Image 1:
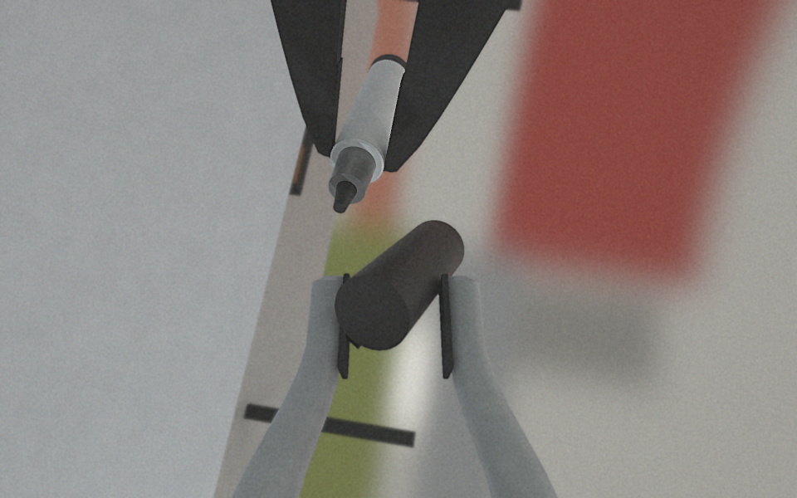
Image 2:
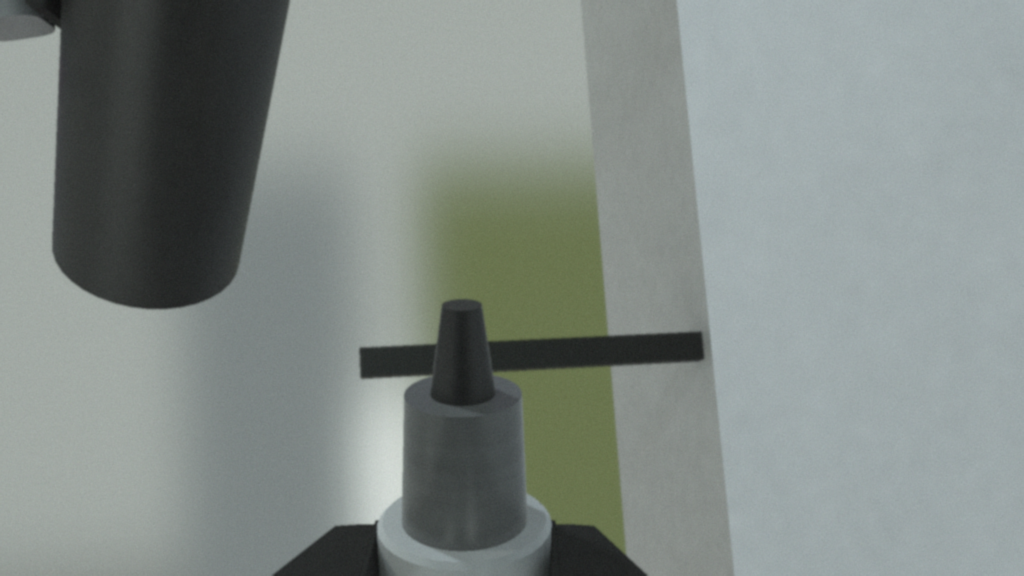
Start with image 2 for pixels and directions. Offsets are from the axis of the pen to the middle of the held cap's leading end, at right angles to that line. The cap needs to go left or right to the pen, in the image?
Right
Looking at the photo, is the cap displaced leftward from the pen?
Yes
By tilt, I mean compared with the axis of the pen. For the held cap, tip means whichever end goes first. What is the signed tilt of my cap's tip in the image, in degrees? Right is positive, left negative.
-13°
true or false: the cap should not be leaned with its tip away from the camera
true
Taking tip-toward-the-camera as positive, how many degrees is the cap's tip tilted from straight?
-26 degrees
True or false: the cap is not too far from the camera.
False
